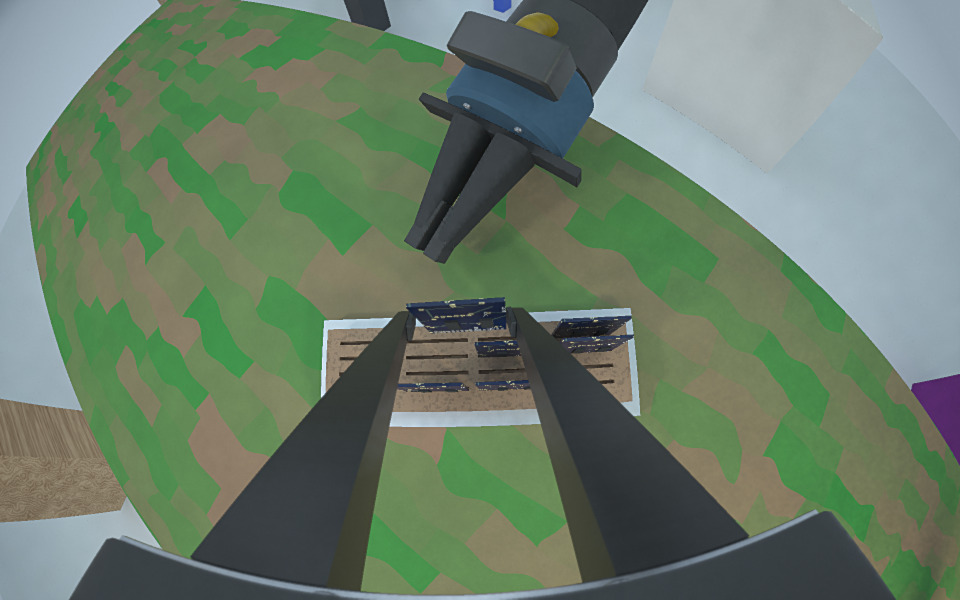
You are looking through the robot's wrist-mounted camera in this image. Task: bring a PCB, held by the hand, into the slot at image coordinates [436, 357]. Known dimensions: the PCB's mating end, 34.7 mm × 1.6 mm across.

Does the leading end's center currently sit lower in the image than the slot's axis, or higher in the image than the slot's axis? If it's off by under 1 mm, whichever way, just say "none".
Higher

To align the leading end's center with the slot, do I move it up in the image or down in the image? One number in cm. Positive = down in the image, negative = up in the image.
0.66

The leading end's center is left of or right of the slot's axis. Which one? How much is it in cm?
Right, 2.09 cm

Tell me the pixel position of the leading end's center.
(468, 329)

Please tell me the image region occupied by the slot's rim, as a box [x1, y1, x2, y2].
[406, 354, 468, 359]

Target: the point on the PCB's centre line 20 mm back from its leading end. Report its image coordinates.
(463, 319)

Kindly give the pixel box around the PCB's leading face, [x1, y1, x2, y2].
[430, 325, 506, 333]

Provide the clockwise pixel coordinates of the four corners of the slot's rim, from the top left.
(406, 355), (468, 354), (468, 358), (406, 359)

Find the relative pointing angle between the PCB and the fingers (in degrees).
38°

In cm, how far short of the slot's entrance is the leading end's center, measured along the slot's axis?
Hard to tell when looking along the axis: probably 3.20 to 5.50 cm. A look from the side would help.

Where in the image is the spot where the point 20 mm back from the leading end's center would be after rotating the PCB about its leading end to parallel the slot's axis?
(464, 319)

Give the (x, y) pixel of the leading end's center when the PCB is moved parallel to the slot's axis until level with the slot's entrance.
(473, 345)
